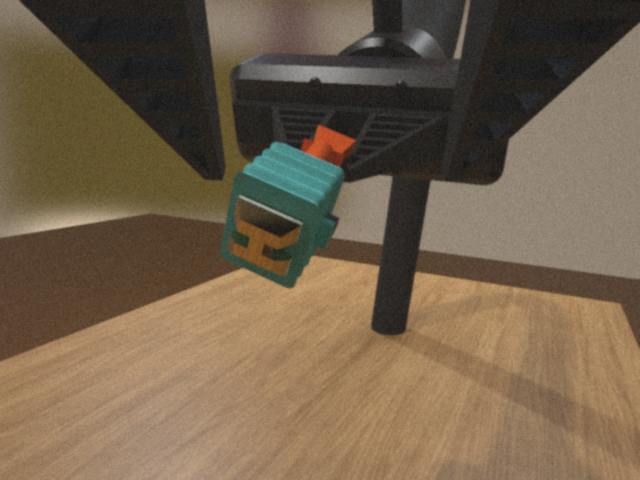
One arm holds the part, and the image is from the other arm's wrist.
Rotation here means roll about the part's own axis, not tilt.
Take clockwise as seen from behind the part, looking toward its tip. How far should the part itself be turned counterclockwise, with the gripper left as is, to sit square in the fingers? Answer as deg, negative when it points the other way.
-19

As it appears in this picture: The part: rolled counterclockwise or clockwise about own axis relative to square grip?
clockwise

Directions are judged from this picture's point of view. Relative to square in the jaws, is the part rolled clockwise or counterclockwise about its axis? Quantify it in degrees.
19° clockwise

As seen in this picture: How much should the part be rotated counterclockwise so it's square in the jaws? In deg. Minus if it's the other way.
19
